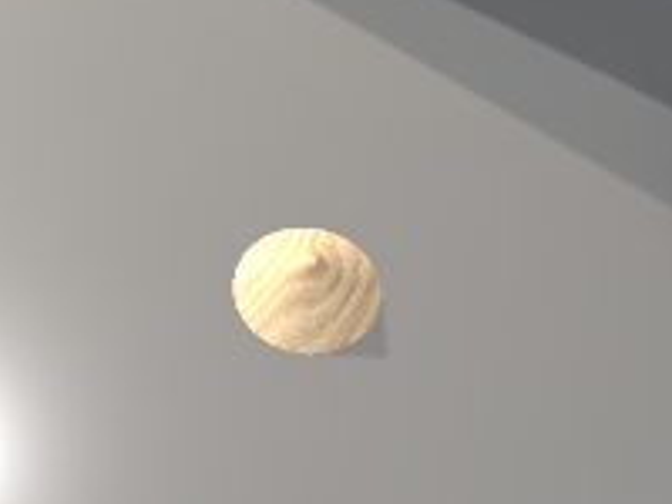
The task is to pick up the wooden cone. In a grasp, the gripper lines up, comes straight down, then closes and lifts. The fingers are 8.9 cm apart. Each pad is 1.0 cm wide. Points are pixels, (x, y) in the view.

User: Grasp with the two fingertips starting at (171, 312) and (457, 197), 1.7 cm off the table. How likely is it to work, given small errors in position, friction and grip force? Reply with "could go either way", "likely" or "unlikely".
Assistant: unlikely
